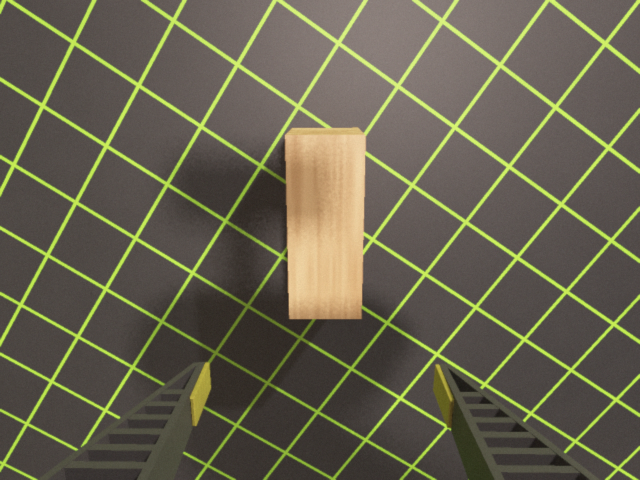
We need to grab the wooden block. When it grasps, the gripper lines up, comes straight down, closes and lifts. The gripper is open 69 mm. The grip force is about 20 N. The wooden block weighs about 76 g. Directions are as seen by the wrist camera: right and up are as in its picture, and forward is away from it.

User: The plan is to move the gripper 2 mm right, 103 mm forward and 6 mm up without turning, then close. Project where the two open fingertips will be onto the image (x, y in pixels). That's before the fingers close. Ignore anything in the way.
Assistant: (259, 309) and (392, 310)

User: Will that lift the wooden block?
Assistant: No.

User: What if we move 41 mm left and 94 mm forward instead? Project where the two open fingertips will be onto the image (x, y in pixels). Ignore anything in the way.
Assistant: (169, 323) and (307, 324)

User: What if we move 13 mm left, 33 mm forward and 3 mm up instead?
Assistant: (196, 343) and (379, 345)

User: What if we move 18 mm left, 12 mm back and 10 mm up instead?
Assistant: (138, 349) and (380, 351)

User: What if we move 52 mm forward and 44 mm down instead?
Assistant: (238, 447) and (404, 448)
